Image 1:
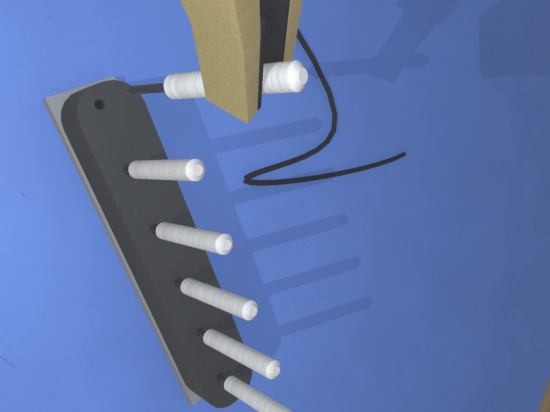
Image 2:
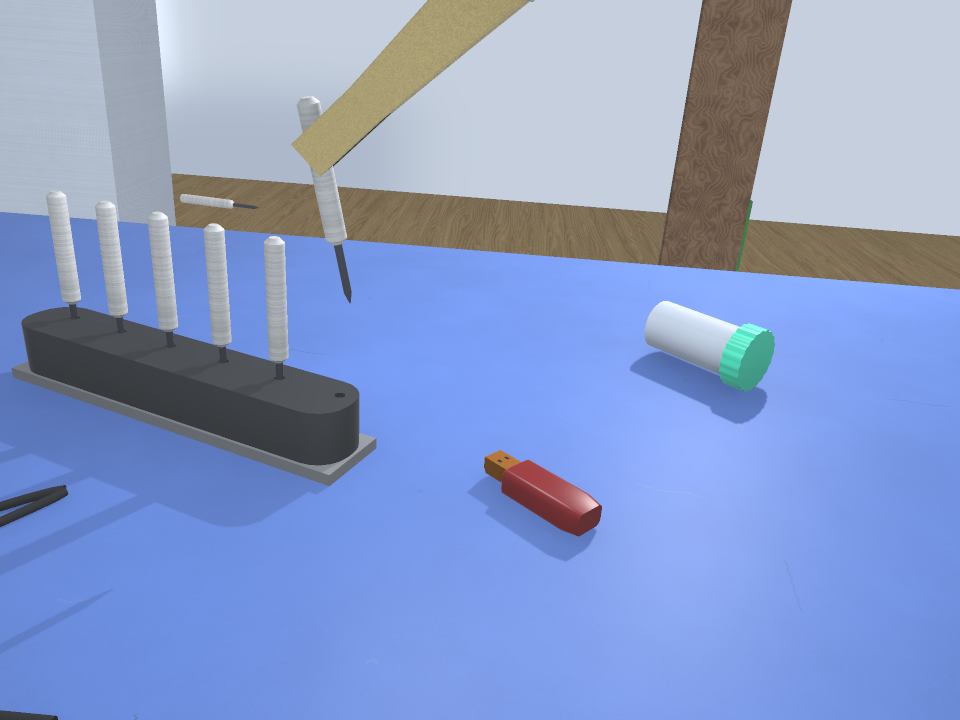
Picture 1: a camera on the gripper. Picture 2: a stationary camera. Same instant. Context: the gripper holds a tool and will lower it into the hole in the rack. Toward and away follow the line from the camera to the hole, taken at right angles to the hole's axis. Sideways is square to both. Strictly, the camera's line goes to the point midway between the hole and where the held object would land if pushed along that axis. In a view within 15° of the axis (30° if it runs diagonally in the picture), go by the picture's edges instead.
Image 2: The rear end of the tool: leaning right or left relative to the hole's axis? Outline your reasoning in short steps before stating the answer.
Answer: Tip at (350, 303)
50 mm back along its center line: (319, 158)
If it were straight, that would be at (350, 155)
The difference has a component of 30.3 px left
At about 3.22 px/mm, that's 30.3 / 3.22 = 9.4 mm
Its rear end leans asin(9.4 / 50) = 11° that way, so its tip points right
So: Left
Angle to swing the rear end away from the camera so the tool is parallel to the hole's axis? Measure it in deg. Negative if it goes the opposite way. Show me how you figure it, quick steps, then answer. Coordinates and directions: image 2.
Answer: If it were straight, the tool would be seen about 70° from end-on
It's seen about 67° from end-on
Its rear end leans 70 - 67 = 3° towards the camera, so its tip points away from the camera
So: 3
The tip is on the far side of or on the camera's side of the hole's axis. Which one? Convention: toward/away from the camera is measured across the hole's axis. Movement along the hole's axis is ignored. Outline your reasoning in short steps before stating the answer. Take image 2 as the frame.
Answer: Image 2: tip at (350, 303), hole at (339, 395)
Image 1: tip at (125, 90), hole at (99, 104)
Let g be the gap along the axis, d the offset away from image 2's camera, and s the offset to the right in image 2
s ≈ 3.6 mm
In image 2 it looks 31.6 mm out along the axis: 0.89 g + 0.45 d = 31.6
In image 1 it looks 8.9 mm out along the axis: 0.36 g - 0.74 d - 0.56 s = 8.9
Solving: g = 34.5 mm, d = 2.0 mm
So: Far side
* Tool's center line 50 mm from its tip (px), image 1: (241, 81)
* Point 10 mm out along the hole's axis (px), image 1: (109, 101)
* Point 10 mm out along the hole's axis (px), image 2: (339, 370)
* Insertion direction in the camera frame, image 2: [-0.07, 0.91, 0.40]
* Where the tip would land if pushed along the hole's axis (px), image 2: (350, 392)
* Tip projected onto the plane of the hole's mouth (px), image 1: (88, 102)
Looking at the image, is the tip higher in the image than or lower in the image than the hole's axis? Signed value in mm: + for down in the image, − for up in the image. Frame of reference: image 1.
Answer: -1.8
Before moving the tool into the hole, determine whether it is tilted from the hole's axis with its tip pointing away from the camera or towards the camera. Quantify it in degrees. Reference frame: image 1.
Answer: Towards, 9°
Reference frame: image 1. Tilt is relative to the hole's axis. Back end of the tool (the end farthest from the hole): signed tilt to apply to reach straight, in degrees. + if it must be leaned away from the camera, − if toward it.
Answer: -9°
